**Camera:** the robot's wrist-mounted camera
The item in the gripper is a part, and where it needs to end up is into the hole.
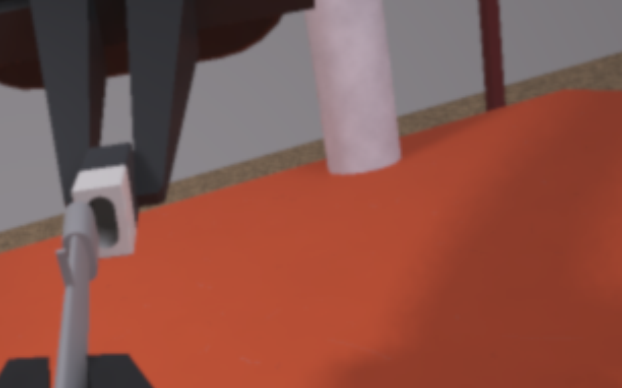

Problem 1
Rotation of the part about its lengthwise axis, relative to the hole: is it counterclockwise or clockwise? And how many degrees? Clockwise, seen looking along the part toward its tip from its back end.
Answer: Counterclockwise, 2.1°
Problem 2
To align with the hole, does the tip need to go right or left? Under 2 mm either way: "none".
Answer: Right
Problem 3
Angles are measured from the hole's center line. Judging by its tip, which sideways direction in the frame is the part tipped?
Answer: Left
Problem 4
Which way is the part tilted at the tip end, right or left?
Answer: Left
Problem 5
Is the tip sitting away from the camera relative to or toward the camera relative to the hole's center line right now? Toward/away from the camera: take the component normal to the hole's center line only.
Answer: Away
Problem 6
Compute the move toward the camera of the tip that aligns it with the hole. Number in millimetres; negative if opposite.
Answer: 1.3
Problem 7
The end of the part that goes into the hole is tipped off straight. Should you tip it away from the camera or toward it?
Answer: away
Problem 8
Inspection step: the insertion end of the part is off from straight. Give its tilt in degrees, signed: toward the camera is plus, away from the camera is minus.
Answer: 4.7°
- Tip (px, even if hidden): (81, 224)
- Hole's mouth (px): (102, 223)
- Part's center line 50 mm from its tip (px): (73, 372)
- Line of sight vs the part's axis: 27.1°
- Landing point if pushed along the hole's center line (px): (82, 223)
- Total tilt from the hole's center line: 7.9°
